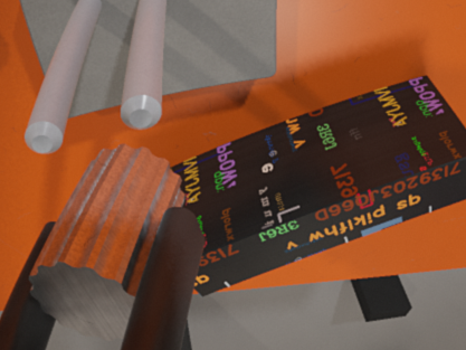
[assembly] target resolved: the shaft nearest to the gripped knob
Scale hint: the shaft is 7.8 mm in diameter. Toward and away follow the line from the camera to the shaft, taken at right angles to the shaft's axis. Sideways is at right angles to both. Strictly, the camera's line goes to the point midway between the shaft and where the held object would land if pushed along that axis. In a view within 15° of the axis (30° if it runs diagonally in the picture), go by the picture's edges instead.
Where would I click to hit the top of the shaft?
(140, 118)
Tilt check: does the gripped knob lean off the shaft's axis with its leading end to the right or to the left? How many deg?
right, 18 deg
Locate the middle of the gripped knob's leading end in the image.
(135, 187)
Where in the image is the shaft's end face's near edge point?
(141, 108)
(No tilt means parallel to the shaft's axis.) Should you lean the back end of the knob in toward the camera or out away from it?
away
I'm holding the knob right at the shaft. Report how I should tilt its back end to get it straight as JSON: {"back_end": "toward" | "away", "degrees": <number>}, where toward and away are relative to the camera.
{"back_end": "away", "degrees": 2}
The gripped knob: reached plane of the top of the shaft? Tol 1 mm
no
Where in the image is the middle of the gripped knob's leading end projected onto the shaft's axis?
(138, 171)
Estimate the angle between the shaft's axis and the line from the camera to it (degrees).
36 deg
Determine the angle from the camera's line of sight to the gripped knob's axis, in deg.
45 deg
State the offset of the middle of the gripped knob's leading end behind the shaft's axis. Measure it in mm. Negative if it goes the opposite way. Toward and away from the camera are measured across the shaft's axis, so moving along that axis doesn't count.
+4
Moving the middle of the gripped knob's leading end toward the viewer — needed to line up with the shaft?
yes
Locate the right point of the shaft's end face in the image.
(151, 118)
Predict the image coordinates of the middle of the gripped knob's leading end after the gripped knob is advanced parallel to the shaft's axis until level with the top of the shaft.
(136, 134)
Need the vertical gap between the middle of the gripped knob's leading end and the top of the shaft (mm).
14 mm
